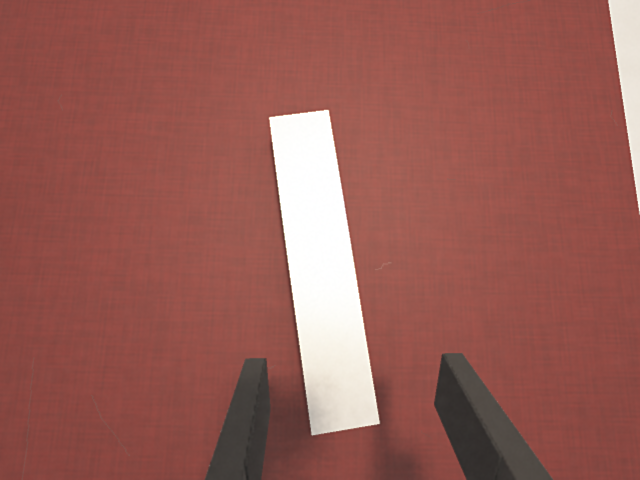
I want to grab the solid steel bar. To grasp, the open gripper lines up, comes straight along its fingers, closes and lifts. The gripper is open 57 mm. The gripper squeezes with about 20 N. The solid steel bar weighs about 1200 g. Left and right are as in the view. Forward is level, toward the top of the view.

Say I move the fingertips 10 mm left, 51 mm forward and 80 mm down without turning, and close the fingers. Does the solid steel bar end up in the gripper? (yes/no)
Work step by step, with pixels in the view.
Open fingertips: (271, 258) and (365, 256)
Their height above the table: 11 mm
Way in: clear.
The fingers overlap it by 21 mm from their tips.
Width at the pads: 39 mm
Once gripped, the pads press on it about 5° from head-on.
Weight: about 1200 g
Center of mass: (320, 261)
The pads can hold that.
Answer: yes
